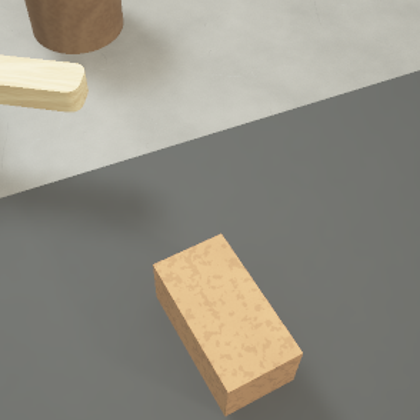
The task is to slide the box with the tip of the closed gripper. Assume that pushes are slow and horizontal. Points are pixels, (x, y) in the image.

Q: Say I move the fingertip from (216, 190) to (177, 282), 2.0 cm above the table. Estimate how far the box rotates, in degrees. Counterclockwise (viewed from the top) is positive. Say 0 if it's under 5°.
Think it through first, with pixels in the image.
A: In the image, it goes mostly down.
The center of mass is at (223, 322).
The push's line passes left of the center of mass.
Pushing down, left of the center of mass, turns it counterclockwise.
Answer: 20
